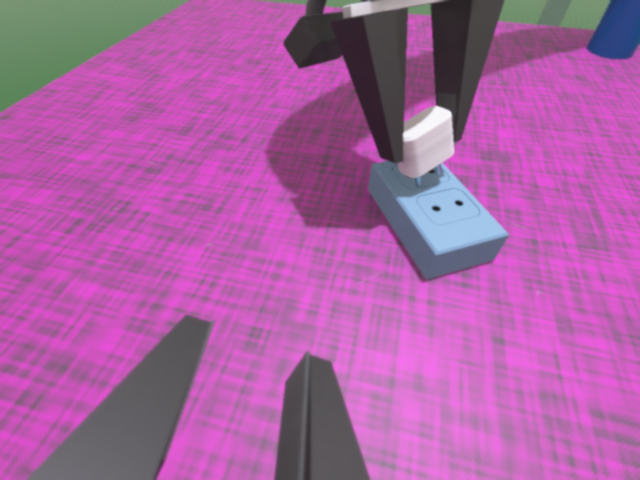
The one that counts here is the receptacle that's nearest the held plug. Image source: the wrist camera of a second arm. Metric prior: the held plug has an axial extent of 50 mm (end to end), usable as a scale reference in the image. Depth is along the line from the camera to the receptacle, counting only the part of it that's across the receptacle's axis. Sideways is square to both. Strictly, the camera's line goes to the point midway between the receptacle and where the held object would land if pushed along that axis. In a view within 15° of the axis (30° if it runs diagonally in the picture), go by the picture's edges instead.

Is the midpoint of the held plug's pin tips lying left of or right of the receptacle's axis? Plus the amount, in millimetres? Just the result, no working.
Right, 7.5 mm
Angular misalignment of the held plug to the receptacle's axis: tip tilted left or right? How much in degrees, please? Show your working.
Tip at (428, 179)
50 mm back along its center line: (420, 121)
If it were straight, that would be at (446, 119)
The difference has a component of 24.8 px left
At about 1.54 px/mm, that's 24.8 / 1.54 = 16.1 mm
Its rear end leans asin(16.1 / 50) = 19° that way, so its tip points right
So: Right, 19°
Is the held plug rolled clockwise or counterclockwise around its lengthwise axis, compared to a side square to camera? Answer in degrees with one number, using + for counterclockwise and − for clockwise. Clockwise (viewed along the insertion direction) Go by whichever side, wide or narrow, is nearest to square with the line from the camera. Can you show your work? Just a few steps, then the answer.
Across its tip, its midline runs from (416, 187) to (440, 171)
Square to the camera, that would run from (413, 182) to (444, 176)
So it's rolled about 36° counterclockwise
So: 36
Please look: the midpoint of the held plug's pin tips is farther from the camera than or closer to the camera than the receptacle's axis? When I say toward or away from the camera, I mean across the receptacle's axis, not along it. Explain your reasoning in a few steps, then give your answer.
Tip at (428, 179), receptacle at (420, 173)
Gap along the axis ≈ 3.2 mm
Pushed straight in, it lands at (427, 182)
Its miss has a component of 7.9 px closer to the camera
Scale that way ≈ 0.78 px/mm
Offset = 7.9 / 0.78 = 10.1 mm
So: Closer
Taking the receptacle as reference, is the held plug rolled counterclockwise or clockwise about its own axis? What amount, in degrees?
Counterclockwise, 11°
